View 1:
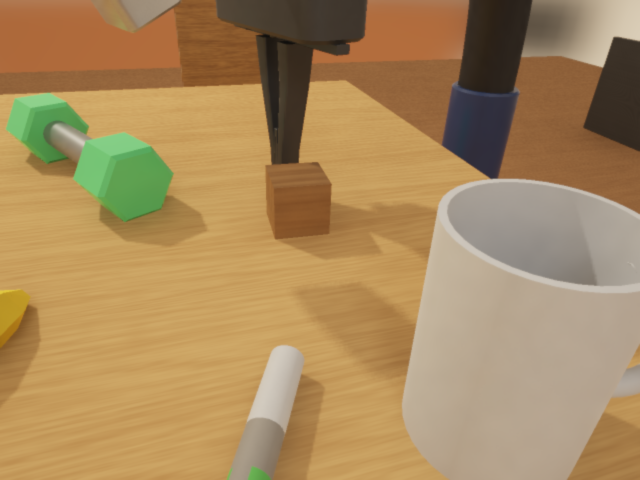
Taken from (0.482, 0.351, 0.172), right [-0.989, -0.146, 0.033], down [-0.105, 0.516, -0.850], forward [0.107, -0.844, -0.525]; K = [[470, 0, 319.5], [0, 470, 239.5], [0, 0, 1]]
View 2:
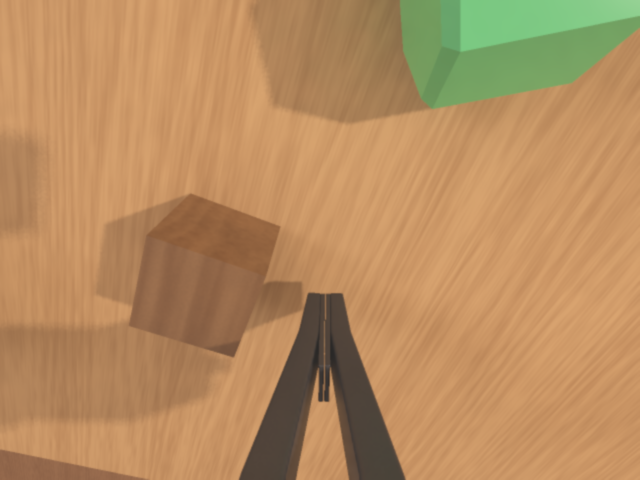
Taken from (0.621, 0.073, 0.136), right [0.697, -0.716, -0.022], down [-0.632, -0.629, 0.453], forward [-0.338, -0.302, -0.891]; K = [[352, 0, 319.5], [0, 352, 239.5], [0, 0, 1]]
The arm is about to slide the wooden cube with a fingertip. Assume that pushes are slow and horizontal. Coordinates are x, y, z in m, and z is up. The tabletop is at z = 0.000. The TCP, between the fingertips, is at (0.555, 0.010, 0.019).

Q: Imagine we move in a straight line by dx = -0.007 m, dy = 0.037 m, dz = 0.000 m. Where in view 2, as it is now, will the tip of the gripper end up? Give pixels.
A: (245, 265)

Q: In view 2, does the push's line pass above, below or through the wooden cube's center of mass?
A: Above it

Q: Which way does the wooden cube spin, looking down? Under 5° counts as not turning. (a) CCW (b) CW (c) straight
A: a

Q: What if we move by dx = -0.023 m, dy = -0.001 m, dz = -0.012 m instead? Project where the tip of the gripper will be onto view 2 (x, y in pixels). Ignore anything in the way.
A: (292, 322)

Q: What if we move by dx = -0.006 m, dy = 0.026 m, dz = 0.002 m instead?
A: (266, 282)
